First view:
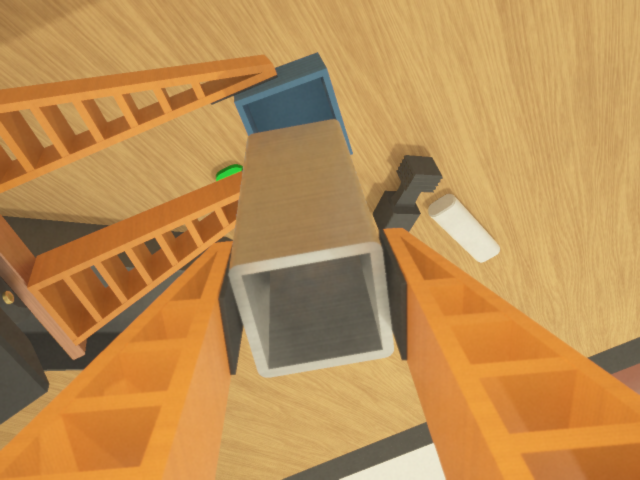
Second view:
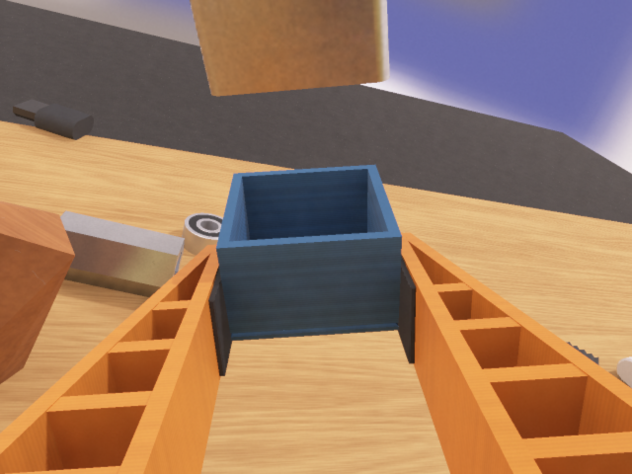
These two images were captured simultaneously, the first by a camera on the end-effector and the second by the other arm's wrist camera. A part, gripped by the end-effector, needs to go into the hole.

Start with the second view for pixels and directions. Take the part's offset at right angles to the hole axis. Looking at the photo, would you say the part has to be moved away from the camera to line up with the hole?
Yes
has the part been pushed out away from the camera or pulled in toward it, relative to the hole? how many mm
pulled in toward the camera, 2.4 mm
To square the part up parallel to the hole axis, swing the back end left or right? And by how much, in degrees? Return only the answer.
4° right
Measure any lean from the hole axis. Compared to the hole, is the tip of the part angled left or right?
Right.
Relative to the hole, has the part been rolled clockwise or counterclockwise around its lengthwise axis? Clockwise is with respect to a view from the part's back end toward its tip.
clockwise
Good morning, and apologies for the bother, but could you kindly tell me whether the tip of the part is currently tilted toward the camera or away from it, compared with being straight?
Away
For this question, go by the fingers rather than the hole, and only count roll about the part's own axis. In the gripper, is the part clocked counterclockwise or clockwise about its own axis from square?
counterclockwise
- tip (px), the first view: (300, 169)
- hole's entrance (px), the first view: (296, 129)
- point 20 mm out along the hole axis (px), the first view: (302, 150)
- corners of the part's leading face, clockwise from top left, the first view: (245, 135), (339, 118), (351, 202), (265, 217)
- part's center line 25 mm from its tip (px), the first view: (304, 203)
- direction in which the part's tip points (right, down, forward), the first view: [-0.07, -0.50, 0.86]
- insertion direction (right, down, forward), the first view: [-0.14, -0.54, 0.83]
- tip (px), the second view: (307, 63)
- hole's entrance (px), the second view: (306, 200)
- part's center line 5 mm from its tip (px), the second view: (303, 35)
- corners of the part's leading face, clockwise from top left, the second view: (246, 49), (387, 35), (390, 81), (207, 97)
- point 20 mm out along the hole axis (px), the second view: (301, 110)
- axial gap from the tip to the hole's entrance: 2.97 cm
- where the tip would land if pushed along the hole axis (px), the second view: (314, 205)
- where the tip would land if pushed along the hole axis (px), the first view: (291, 135)
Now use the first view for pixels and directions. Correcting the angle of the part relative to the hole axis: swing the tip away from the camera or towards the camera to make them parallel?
towards
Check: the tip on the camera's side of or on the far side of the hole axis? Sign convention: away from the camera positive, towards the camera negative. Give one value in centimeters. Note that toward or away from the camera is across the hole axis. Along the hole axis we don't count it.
0.19
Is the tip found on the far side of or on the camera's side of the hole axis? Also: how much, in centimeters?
0.19 cm to the far side
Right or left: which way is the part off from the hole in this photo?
It's off to the left.
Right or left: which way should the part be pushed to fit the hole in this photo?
It should be pushed to the right.
